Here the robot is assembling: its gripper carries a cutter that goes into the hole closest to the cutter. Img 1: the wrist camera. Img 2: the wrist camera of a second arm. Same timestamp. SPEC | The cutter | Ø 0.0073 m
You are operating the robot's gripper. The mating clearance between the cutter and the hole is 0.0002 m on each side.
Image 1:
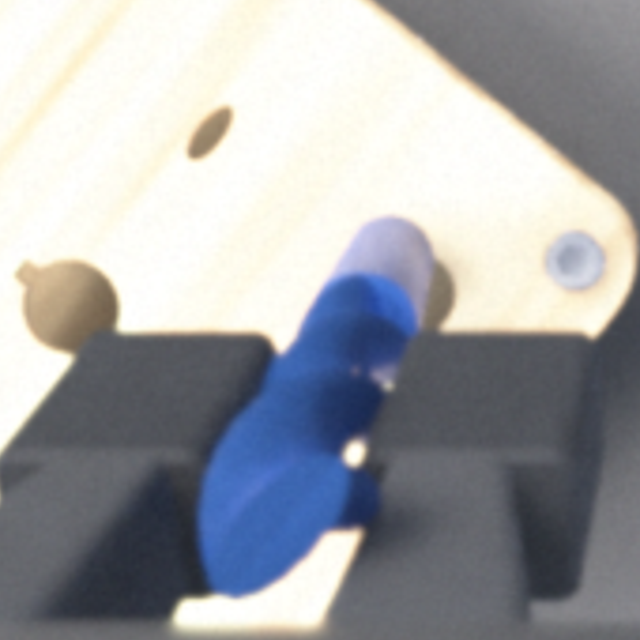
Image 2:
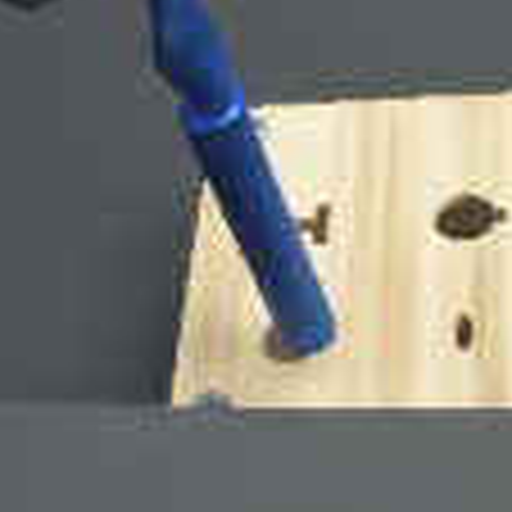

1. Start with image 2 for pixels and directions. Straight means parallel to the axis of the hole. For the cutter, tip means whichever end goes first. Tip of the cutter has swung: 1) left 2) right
2
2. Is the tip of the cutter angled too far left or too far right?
Too far right
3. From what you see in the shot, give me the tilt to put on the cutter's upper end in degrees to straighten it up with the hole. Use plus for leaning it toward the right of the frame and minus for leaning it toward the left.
7°
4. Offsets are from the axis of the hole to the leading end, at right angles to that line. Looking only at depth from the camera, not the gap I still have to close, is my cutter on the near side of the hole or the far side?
It's on the near side.
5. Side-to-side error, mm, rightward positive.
3 mm
